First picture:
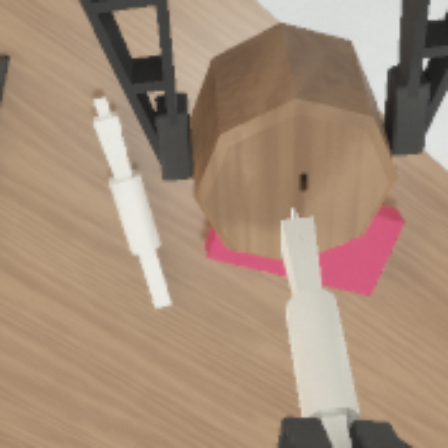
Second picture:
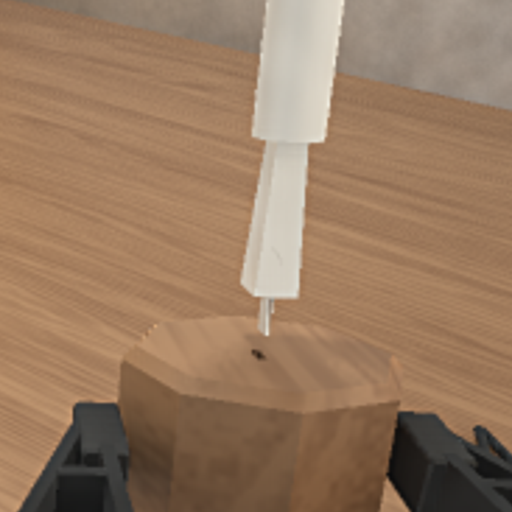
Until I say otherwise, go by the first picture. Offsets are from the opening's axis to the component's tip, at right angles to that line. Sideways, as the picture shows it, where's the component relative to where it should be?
Too far left

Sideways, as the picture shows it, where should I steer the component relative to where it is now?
Further right

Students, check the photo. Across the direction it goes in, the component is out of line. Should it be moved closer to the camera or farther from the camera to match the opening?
Closer

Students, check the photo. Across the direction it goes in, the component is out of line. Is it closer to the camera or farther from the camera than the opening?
Farther
